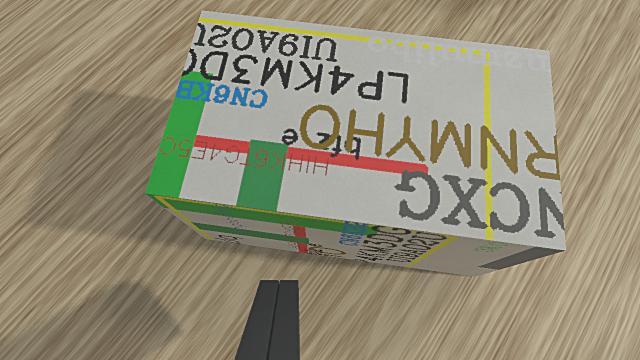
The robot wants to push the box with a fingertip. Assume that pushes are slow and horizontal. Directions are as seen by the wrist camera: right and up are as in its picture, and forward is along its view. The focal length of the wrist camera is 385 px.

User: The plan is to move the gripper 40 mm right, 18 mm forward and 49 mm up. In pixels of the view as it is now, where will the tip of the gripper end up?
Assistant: (407, 145)

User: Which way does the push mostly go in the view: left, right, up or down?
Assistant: up

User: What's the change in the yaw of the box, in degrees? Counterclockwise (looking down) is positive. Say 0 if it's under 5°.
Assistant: 22
